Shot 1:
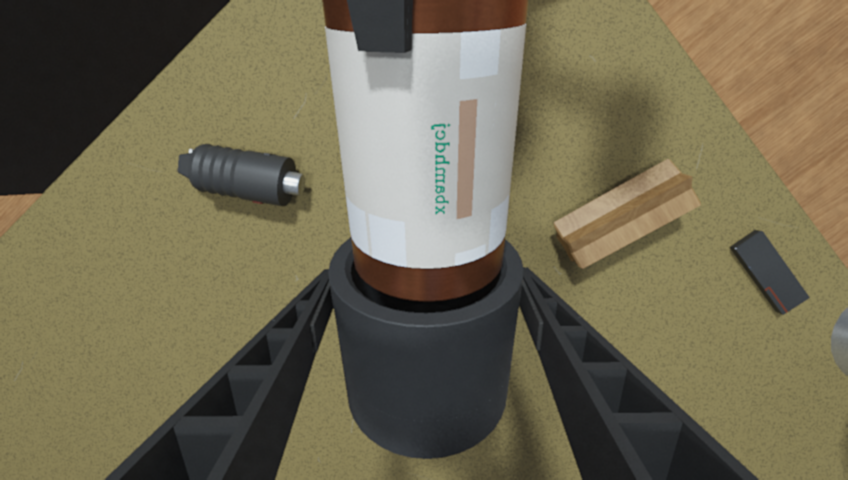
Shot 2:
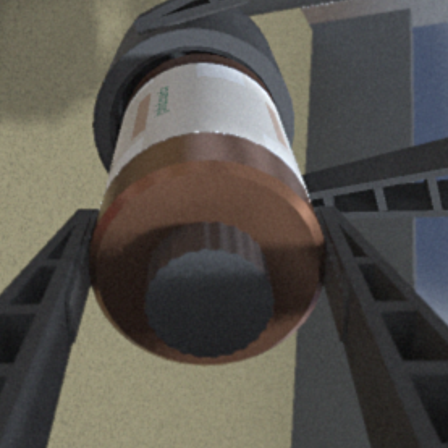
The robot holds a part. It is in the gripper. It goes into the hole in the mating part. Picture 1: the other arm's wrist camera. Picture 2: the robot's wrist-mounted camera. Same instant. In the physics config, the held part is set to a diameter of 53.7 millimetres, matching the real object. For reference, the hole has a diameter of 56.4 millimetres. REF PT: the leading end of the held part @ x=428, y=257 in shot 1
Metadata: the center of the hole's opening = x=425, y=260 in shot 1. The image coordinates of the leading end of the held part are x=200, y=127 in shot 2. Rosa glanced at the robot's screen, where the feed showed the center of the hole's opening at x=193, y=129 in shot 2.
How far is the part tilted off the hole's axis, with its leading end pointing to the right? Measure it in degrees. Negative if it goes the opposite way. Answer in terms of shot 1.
0.3

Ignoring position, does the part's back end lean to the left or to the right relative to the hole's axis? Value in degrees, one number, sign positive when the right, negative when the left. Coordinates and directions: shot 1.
-0.3

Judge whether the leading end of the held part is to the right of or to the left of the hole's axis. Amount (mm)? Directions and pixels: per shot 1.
Right, 1.0 mm

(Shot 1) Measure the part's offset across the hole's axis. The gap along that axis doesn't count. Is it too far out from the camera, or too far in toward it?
Too far in toward the camera, 2.9 mm.

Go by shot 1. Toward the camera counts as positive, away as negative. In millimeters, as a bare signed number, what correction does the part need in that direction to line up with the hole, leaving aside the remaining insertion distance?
-2.9

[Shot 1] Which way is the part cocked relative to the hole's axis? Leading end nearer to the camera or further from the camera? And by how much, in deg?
Further, 0.6°

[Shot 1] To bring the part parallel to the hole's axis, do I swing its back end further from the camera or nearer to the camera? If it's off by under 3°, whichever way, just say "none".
none
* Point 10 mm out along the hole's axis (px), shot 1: x=425, y=237
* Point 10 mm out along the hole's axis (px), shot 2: x=193, y=139
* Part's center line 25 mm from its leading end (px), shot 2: x=202, y=154
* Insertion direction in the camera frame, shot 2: [0.00, -0.38, 0.93]
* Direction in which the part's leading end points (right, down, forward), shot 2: [-0.01, -0.38, 0.93]
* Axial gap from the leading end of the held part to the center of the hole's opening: 3.0 mm
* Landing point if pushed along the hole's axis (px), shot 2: x=200, y=124
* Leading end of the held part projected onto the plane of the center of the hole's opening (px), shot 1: x=428, y=264

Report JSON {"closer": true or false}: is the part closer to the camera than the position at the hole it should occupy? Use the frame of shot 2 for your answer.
{"closer": true}

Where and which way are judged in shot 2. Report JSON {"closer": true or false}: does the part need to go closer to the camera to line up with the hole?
{"closer": false}
